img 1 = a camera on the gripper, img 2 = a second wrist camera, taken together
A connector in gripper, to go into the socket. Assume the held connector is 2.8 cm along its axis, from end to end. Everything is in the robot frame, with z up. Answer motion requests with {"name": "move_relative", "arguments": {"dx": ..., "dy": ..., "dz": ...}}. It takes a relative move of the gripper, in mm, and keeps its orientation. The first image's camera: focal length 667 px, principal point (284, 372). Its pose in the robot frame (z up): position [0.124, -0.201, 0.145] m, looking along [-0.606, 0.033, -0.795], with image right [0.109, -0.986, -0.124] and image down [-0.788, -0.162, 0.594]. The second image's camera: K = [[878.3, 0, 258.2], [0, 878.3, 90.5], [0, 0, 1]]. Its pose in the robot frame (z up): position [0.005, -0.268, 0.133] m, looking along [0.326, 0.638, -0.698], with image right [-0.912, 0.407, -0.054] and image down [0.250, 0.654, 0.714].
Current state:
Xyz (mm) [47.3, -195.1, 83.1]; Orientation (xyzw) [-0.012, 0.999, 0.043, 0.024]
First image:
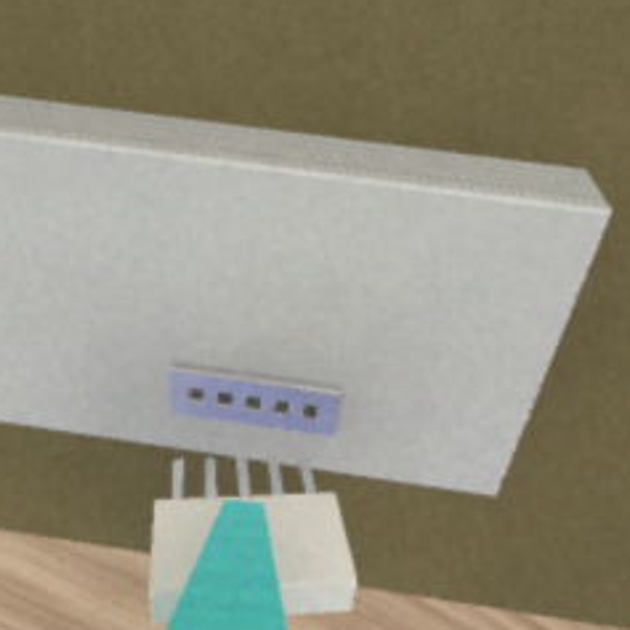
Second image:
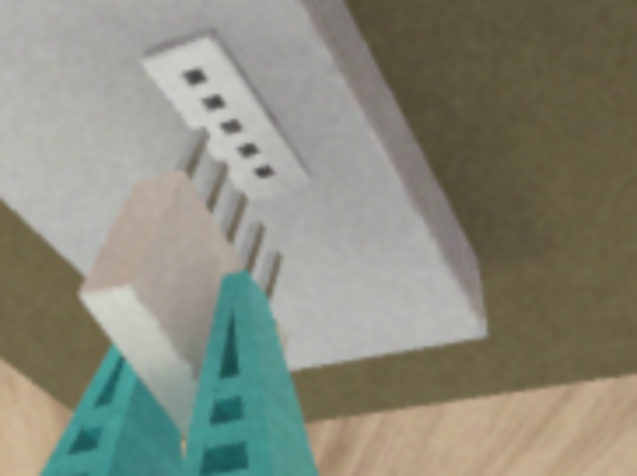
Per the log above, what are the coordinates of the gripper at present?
[47.3, -195.1, 83.1]
